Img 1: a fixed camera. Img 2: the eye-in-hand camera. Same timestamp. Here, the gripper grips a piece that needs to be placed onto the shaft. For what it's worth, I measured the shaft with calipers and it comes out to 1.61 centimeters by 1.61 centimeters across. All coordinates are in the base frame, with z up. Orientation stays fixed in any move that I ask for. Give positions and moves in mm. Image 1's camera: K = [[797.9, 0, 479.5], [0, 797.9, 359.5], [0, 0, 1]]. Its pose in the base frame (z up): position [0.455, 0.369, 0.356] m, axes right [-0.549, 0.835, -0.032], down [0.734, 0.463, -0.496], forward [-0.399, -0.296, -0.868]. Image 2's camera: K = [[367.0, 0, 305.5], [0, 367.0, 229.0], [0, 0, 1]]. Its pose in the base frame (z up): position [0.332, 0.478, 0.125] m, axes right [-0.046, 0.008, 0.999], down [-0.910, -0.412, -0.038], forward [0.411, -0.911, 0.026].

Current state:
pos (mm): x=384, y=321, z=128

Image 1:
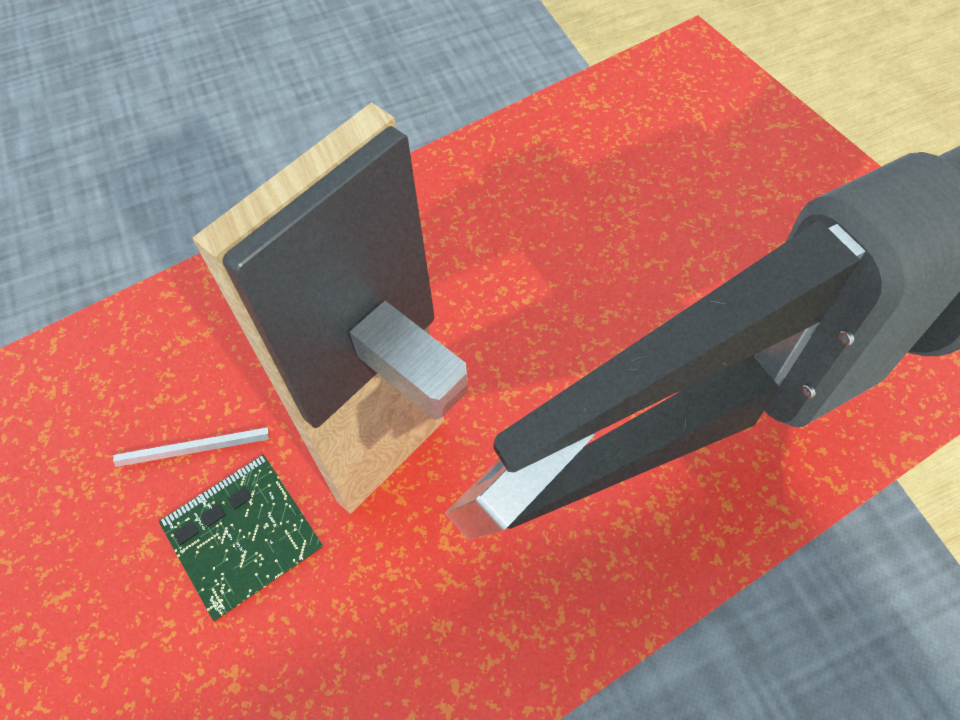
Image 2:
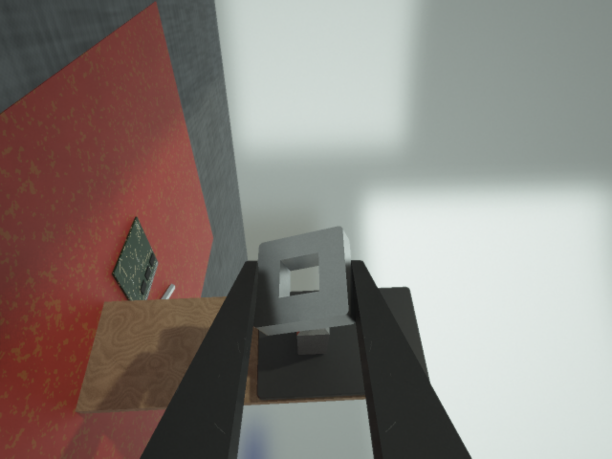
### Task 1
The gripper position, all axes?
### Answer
x=384, y=321, z=128
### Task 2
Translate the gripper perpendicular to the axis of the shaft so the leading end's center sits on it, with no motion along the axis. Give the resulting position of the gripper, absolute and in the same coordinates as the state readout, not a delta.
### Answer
x=378, y=322, z=130
